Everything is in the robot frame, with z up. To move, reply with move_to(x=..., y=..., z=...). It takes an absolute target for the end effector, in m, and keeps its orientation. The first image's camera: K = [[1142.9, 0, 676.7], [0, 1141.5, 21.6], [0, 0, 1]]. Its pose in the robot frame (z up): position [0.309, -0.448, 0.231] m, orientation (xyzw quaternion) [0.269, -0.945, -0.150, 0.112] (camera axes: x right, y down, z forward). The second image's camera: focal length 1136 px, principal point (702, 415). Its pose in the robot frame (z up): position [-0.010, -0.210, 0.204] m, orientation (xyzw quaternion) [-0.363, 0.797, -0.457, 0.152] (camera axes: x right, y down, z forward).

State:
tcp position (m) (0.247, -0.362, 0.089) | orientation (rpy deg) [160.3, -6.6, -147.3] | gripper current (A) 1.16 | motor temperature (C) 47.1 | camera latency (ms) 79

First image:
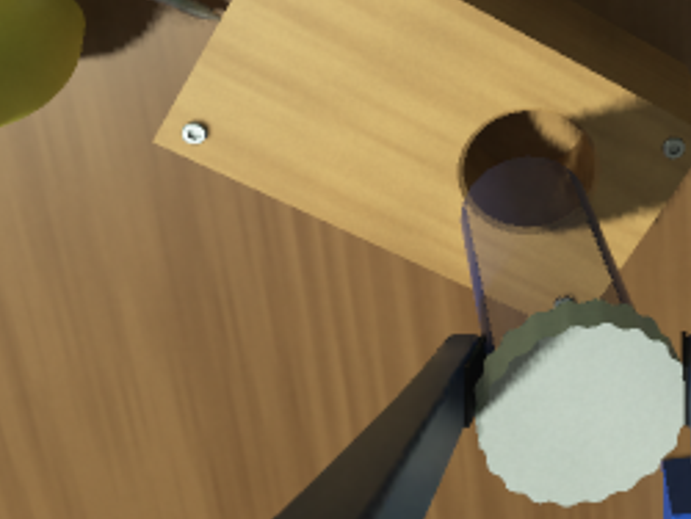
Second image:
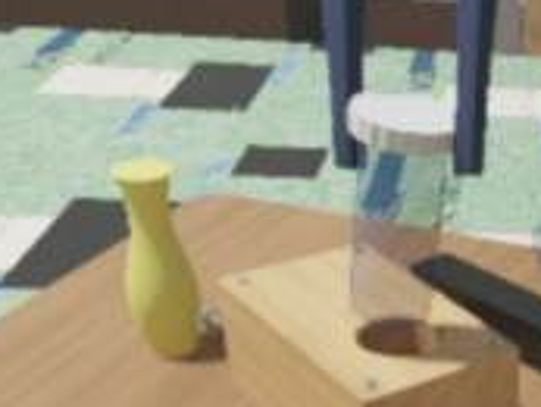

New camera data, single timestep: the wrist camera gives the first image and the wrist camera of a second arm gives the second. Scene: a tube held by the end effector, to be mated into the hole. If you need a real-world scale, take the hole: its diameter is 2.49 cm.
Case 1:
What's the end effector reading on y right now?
-0.362
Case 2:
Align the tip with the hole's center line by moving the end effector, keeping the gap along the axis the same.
move_to(x=0.248, y=-0.365, z=0.089)
